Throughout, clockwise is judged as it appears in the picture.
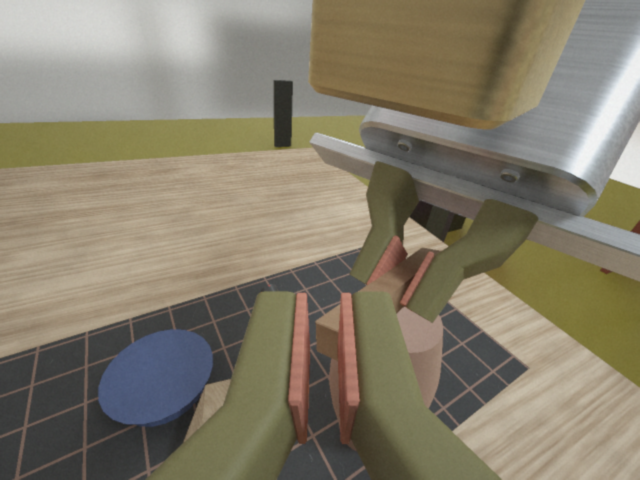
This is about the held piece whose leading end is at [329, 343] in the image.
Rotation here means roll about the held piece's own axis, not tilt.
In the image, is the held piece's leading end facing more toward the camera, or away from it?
Toward

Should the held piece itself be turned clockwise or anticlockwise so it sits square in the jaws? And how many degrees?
Clockwise, 16 degrees

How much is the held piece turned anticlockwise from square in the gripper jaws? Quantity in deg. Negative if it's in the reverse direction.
16
